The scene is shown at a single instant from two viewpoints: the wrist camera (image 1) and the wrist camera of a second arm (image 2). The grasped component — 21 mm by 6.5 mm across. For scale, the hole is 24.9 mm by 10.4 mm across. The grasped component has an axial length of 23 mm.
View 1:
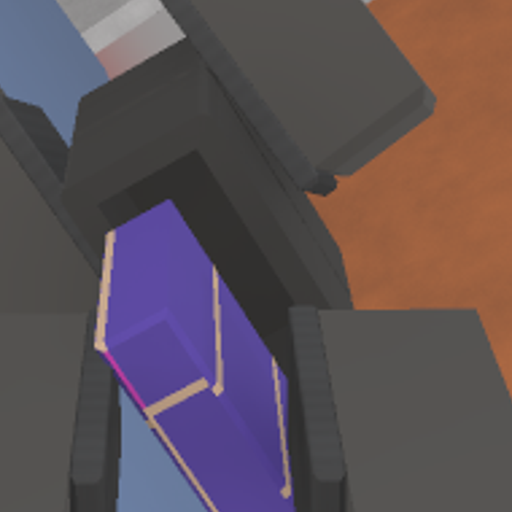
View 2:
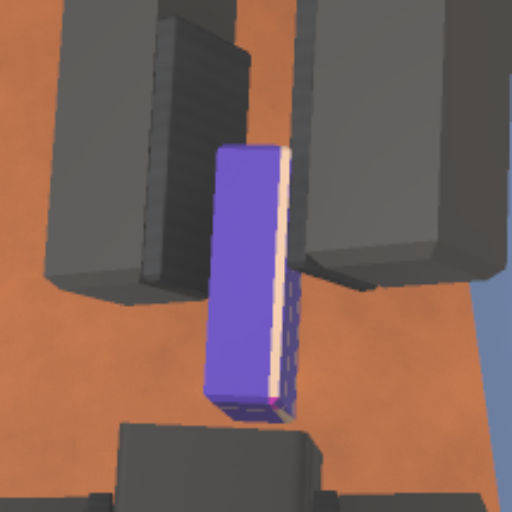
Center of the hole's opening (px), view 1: (217, 286)
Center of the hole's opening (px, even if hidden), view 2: (230, 440)
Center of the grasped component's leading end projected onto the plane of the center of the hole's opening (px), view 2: (250, 441)
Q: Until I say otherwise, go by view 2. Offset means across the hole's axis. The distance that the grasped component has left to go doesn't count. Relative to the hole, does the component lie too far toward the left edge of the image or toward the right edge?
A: It lies too far toward the right edge.
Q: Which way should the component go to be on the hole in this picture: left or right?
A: left
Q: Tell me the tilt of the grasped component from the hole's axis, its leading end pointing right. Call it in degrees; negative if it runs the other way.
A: 0
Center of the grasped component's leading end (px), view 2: (252, 413)
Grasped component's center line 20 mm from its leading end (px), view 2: (263, 202)
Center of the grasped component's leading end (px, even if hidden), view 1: (199, 306)
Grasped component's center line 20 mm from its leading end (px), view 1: (201, 418)
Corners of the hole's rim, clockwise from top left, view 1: (96, 204), (196, 148), (333, 364), (237, 415)
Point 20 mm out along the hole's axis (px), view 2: (242, 228)
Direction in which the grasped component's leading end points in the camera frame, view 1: [0.00, -0.35, 0.94]
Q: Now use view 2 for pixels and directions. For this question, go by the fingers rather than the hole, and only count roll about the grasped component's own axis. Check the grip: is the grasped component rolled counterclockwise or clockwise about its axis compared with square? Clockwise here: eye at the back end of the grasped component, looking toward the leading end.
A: Counterclockwise
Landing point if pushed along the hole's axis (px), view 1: (199, 294)
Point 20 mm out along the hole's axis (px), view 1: (222, 392)
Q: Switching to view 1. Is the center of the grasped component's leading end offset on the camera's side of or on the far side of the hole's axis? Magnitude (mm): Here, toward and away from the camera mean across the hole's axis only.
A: Far side, 0.8 mm
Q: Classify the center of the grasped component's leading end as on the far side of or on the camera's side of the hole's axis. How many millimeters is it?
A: Far side, 0.8 mm
